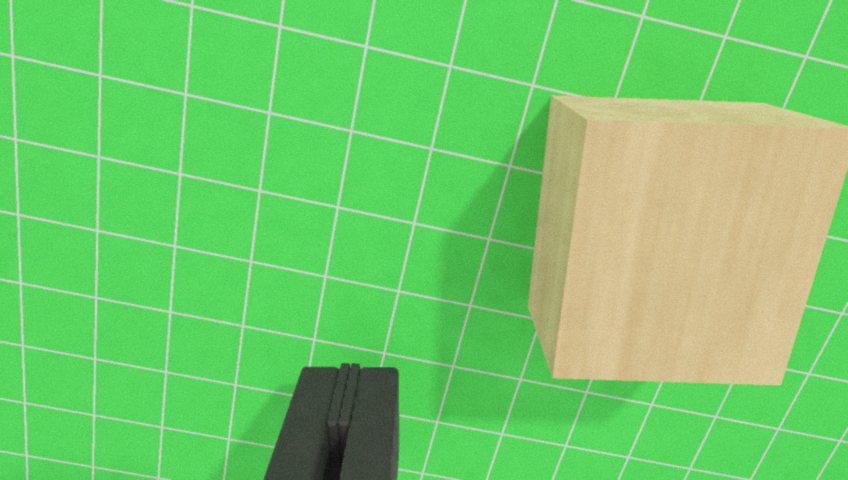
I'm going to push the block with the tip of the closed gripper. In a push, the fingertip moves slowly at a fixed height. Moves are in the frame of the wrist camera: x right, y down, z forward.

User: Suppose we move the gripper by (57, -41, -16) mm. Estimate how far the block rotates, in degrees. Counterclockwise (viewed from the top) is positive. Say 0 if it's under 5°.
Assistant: 0

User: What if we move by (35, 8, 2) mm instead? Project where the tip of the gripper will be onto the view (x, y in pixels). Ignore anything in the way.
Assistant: (505, 436)

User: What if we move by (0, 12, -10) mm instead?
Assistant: (346, 475)
